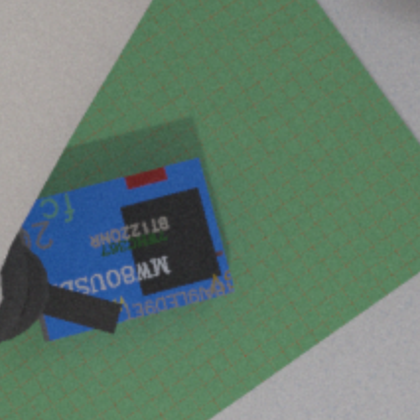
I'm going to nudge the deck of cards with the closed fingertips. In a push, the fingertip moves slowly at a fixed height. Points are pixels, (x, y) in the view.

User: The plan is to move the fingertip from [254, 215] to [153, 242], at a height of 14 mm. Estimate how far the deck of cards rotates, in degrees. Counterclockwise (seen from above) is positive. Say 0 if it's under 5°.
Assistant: 0
